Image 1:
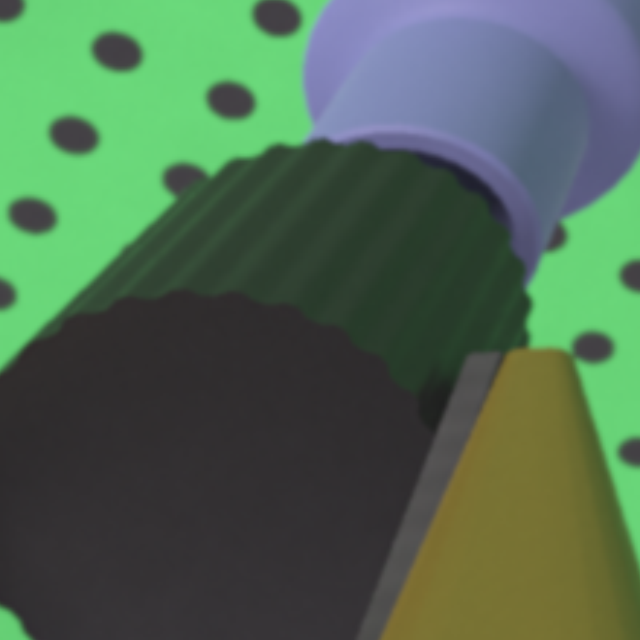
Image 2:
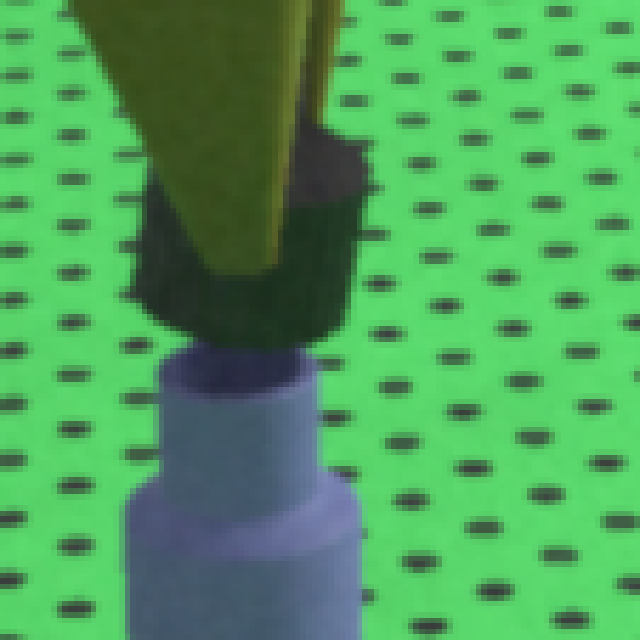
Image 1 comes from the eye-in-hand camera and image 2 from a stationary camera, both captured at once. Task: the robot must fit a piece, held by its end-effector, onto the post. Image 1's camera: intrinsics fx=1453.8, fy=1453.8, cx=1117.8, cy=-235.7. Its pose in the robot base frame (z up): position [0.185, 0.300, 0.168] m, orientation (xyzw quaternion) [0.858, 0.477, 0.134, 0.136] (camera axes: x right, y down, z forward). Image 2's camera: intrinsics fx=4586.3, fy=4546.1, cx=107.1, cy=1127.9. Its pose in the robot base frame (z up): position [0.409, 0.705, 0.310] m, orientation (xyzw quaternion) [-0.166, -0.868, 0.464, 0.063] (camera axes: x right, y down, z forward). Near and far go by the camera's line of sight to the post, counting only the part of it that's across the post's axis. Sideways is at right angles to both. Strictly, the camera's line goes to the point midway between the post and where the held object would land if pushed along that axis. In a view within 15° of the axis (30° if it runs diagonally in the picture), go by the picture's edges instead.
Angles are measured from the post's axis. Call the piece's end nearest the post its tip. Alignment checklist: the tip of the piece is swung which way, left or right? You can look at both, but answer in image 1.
right
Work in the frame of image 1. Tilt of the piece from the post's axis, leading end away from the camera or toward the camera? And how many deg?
Away, 9°
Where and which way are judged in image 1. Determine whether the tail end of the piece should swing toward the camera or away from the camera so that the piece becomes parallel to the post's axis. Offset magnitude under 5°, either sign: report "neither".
Away
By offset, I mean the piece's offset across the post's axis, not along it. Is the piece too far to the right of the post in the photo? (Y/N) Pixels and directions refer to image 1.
N
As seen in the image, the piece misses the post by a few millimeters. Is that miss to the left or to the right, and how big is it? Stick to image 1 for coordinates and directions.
To the left, 1.7 mm
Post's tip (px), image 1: (403, 238)
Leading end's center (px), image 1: (336, 313)
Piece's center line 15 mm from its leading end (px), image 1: (238, 451)
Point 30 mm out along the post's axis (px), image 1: (218, 584)
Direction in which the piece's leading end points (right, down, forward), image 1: [-0.12, -0.20, 0.97]
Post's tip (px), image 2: (236, 367)
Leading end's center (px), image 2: (239, 299)
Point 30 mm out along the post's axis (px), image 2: (229, 136)
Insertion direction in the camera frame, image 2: [0.04, 0.83, 0.56]
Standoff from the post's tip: 0.81 cm
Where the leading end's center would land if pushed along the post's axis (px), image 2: (241, 361)
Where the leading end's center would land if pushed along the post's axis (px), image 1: (378, 237)
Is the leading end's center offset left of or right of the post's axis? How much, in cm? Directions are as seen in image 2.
Right, 0.06 cm
